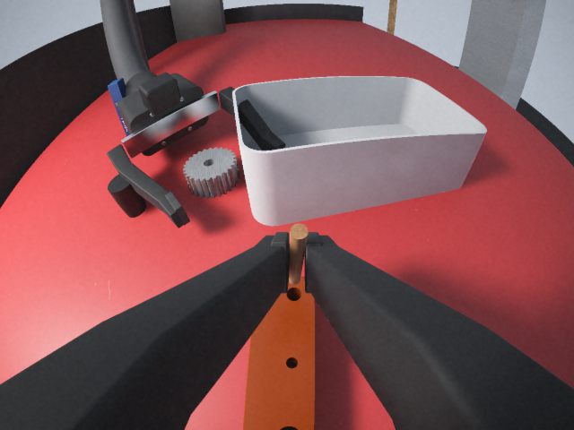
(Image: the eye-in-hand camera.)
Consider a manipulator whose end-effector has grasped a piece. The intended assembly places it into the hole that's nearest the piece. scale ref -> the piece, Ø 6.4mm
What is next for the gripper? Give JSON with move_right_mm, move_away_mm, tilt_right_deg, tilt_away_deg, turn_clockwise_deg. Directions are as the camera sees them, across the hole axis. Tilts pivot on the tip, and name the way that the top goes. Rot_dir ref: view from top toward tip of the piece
{"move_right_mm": -0.4, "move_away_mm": -3.1, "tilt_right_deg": -2, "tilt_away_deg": 8, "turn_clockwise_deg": 0}
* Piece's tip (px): (294, 278)
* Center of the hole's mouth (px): (294, 294)
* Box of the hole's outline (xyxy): [286, 287, 301, 300]
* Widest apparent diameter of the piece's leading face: 12 px
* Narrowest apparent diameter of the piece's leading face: 11 px
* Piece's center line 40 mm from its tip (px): (297, 244)
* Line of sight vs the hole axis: 23.7°
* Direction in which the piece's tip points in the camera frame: [-0.01, 0.55, 0.83]
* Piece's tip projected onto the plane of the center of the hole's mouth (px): (294, 289)
